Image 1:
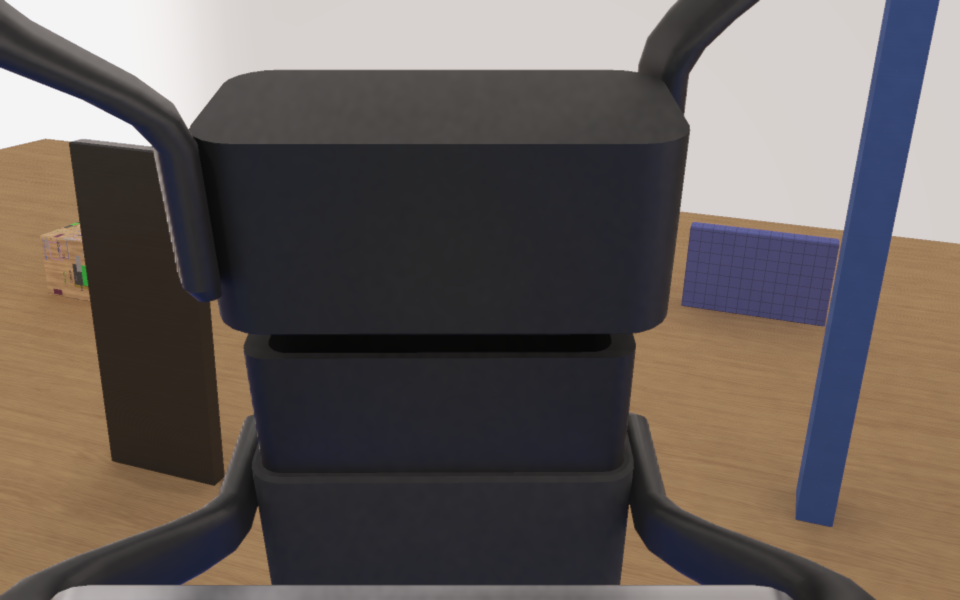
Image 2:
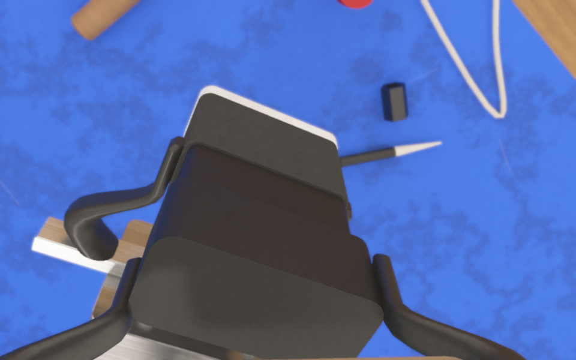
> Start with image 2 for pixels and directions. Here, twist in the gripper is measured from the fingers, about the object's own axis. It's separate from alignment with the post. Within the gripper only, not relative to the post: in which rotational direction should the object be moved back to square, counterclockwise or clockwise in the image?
Counterclockwise
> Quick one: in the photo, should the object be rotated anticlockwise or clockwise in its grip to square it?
It should be rotated anticlockwise in its grip.
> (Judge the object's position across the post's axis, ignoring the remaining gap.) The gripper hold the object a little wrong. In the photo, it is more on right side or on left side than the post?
Right side
